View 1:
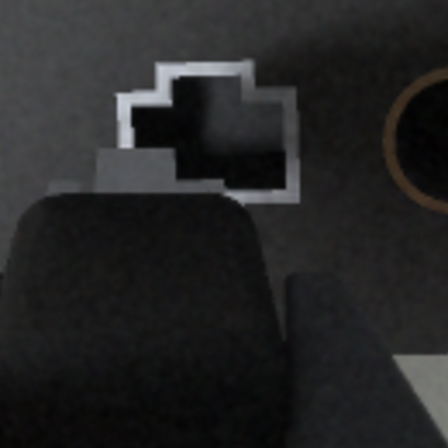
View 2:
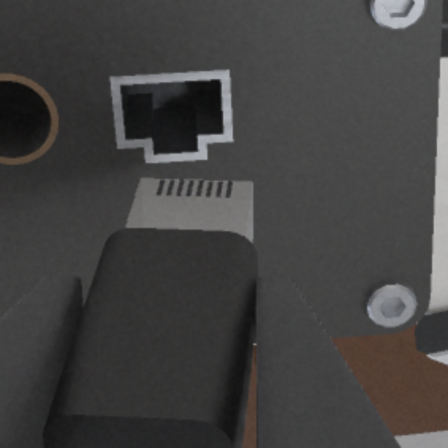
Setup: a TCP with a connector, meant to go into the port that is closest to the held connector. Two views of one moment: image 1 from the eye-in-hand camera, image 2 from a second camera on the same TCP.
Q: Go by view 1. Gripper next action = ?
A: Swing the connector's back end 7 degrees left, pivoting on its tip. Twist it 3 degrees counterclockwise, as seen from its back end. Shift the connector 0.23 cm right. Then slide it straight in.
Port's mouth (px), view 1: (208, 147)
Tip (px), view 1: (137, 228)
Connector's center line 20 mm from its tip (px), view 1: (137, 307)
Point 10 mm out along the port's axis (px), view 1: (196, 174)
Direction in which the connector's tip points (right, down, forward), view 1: [-0.07, -0.29, 0.96]
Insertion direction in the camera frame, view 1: [0.06, -0.30, 0.95]
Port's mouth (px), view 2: (172, 109)
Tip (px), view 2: (197, 207)
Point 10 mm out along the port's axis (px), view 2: (173, 143)
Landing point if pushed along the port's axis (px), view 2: (191, 108)
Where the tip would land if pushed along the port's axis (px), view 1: (180, 148)
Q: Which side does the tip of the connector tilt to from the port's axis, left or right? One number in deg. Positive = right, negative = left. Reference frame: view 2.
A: 7
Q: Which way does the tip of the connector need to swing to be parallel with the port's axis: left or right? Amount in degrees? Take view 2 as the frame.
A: 7 degrees left
